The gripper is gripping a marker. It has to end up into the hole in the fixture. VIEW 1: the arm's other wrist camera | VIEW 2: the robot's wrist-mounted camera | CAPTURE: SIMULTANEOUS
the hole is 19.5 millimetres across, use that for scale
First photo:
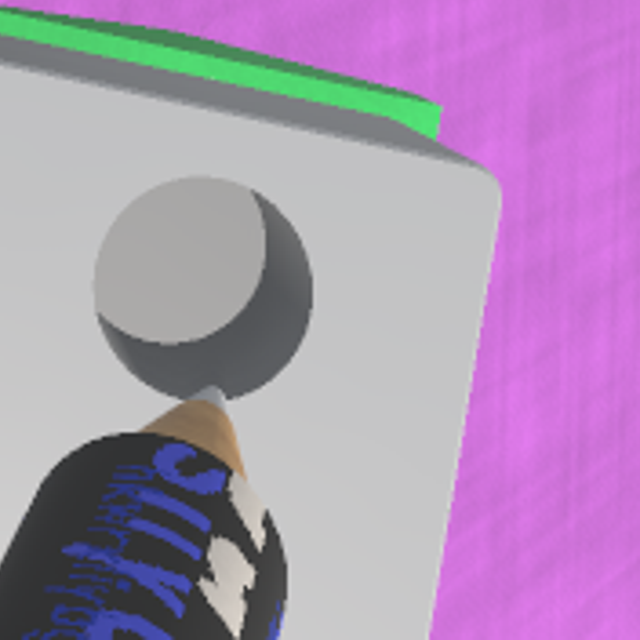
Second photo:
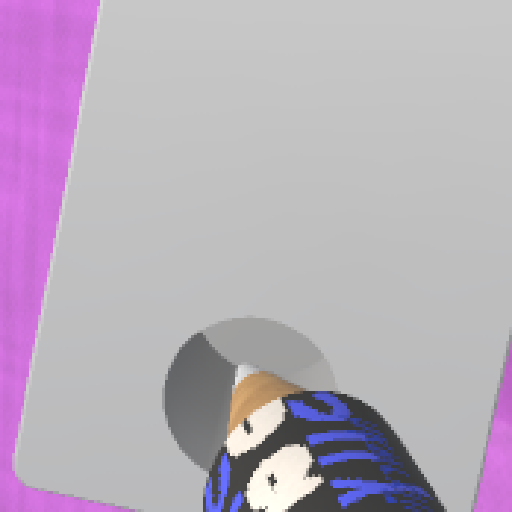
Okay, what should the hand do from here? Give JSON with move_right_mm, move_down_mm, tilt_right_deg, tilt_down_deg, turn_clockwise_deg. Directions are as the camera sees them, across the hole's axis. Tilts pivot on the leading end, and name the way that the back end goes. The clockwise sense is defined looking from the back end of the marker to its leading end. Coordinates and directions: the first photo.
{"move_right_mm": 0.4, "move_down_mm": -7.5, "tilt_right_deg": 16, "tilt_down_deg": -8, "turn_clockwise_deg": 0}

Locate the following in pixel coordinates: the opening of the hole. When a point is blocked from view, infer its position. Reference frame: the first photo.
(203, 288)

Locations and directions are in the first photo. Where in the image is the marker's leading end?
(213, 397)

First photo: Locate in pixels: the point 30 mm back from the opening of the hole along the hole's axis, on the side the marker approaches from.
(262, 367)

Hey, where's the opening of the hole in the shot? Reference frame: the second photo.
(250, 400)

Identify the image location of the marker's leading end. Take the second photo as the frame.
(246, 371)

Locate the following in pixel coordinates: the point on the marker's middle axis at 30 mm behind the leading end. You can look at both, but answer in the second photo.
(304, 490)

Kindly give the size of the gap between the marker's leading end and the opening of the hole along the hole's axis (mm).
7.6 mm

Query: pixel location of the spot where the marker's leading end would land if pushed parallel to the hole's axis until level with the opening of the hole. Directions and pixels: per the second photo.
(253, 336)

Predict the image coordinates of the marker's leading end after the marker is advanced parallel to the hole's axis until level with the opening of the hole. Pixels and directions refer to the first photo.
(200, 376)
